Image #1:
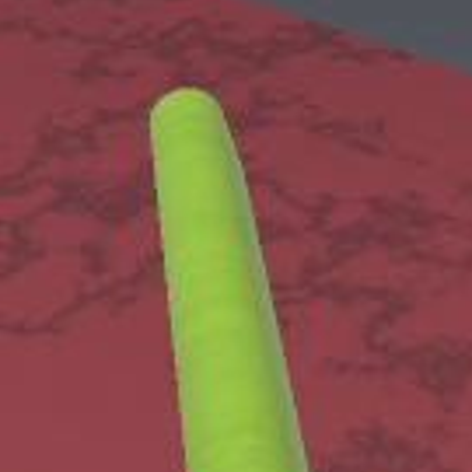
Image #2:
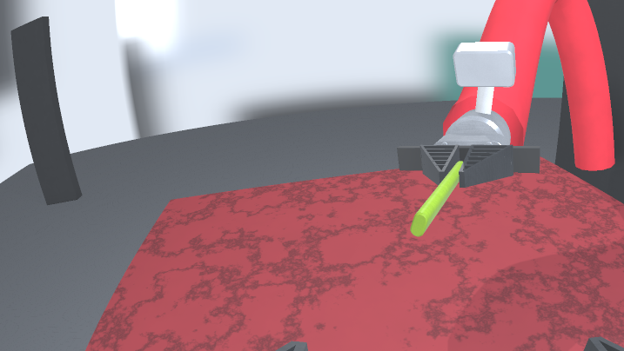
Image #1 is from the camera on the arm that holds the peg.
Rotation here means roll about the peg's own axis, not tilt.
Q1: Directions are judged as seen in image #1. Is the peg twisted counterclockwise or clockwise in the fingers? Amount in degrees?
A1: Counterclockwise, 22 degrees
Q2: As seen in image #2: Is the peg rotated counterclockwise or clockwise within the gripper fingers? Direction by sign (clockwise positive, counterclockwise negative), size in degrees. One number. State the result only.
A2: 22
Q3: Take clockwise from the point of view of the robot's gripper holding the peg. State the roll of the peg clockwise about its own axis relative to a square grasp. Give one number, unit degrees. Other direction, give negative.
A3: -22
